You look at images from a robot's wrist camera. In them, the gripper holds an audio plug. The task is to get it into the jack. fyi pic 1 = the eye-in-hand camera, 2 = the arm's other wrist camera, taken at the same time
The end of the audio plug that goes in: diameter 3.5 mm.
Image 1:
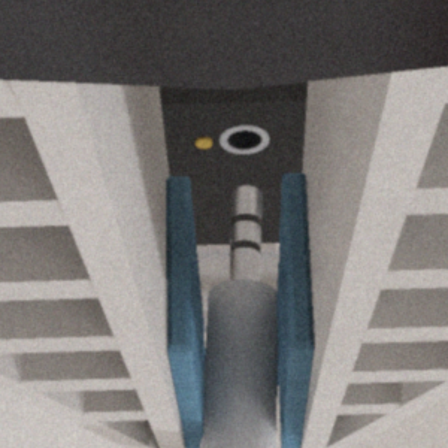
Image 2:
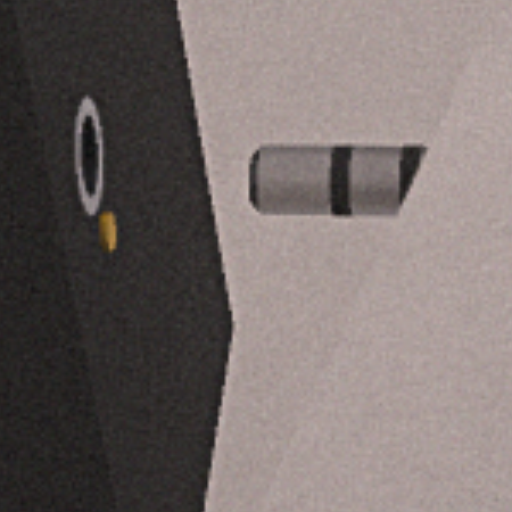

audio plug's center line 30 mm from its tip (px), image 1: (238, 430)
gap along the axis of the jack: 9.0 mm
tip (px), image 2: (252, 179)
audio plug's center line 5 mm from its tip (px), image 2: (350, 180)
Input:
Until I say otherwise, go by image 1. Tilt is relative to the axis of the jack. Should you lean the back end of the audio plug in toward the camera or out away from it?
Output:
away
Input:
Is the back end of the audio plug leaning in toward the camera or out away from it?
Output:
toward
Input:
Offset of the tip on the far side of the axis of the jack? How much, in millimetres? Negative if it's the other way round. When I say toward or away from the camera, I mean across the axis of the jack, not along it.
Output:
-3.2
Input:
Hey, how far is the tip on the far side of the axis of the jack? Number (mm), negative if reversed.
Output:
-3.2
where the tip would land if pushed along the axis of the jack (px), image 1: (245, 124)
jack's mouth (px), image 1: (244, 139)
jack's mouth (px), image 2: (88, 155)
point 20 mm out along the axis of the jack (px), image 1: (249, 288)
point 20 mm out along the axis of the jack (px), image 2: (469, 128)
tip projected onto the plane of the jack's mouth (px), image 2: (78, 191)
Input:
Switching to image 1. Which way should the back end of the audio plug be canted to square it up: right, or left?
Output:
It should be canted right.
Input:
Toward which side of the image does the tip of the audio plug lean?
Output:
Right
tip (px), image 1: (247, 190)
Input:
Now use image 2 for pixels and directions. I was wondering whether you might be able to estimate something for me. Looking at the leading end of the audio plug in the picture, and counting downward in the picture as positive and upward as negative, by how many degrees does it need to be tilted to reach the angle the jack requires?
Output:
+5°
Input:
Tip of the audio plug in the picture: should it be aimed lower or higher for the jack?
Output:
lower
